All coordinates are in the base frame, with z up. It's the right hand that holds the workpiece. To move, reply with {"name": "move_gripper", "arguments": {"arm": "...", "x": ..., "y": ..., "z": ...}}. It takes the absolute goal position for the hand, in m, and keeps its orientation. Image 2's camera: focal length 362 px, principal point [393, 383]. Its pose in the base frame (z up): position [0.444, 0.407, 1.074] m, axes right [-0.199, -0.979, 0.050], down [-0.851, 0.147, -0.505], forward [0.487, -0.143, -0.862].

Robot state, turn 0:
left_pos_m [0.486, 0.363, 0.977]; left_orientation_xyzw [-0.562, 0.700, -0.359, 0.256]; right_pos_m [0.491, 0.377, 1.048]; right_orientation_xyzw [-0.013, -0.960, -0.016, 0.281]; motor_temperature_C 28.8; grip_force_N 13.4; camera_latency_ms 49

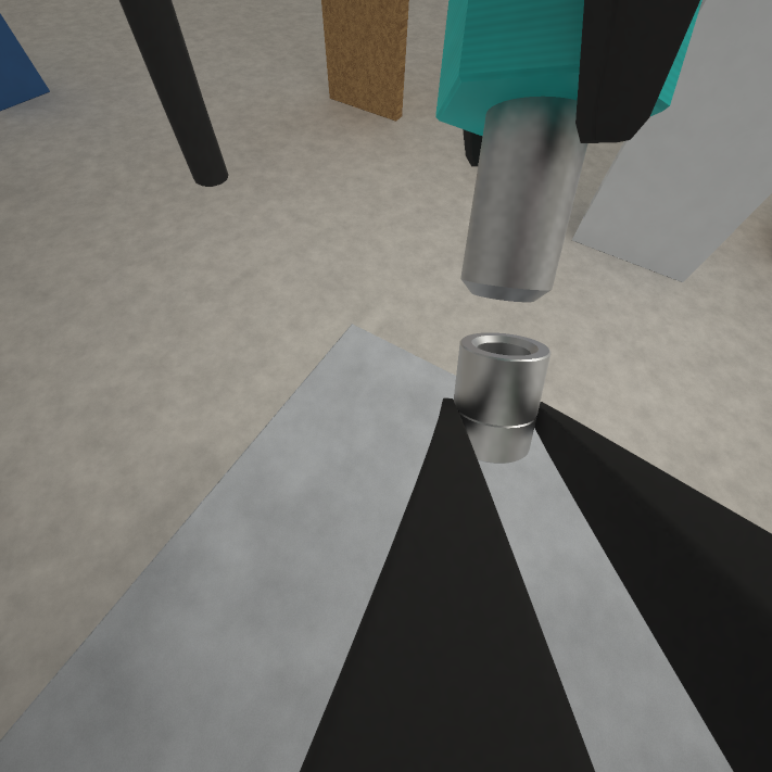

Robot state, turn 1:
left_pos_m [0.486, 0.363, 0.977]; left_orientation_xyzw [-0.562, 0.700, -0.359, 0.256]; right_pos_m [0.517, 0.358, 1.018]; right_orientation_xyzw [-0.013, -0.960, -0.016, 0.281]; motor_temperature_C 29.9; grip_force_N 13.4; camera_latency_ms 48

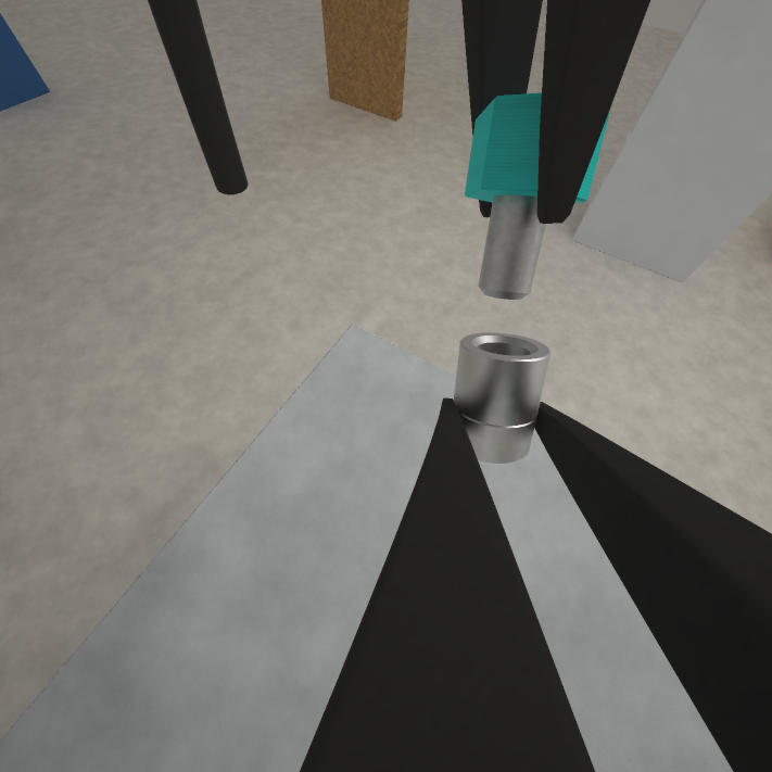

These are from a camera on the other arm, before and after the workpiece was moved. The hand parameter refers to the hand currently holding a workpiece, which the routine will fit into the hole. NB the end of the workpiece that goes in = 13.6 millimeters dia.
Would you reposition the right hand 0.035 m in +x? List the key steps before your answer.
Now at [0.517, 0.358, 1.018]
Move by [0.035, 0.000, 0.000]
x: 0.517 + 0.035 = 0.552
y: 0.358 + 0.000 = 0.358
z: 1.018 + 0.000 = 1.018
So: {"name": "move_gripper", "arguments": {"arm": "right", "x": 0.552, "y": 0.358, "z": 1.018}}

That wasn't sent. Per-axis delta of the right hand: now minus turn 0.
[0.026, -0.019, -0.030]

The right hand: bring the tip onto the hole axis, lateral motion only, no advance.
{"name": "move_gripper", "arguments": {"arm": "right", "x": 0.514, "y": 0.357, "z": 1.020}}
